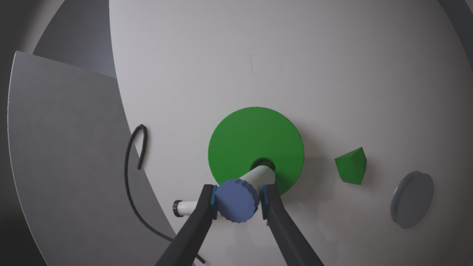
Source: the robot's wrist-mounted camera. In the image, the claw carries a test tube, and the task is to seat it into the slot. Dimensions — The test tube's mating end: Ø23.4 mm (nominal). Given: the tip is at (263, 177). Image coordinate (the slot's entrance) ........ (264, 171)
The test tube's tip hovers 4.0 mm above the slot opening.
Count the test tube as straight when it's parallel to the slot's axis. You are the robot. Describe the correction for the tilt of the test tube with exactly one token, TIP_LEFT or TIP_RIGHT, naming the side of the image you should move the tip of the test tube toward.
TIP_LEFT

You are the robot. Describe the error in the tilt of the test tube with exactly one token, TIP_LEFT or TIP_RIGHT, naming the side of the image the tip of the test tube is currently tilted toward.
TIP_RIGHT

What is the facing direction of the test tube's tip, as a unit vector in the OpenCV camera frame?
[0.44, -0.04, 0.90]

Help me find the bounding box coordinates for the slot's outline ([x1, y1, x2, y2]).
[251, 159, 276, 183]

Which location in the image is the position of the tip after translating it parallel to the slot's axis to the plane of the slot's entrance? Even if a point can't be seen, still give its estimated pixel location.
(263, 176)

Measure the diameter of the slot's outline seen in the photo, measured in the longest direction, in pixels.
25 px

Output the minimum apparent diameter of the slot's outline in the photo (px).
24 px

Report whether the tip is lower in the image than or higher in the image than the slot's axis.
Lower

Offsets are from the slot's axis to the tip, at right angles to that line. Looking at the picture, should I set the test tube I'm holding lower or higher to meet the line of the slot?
higher

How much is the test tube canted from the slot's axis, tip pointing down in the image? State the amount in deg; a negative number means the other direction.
-1

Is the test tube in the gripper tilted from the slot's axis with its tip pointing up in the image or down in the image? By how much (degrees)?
Up, 1°
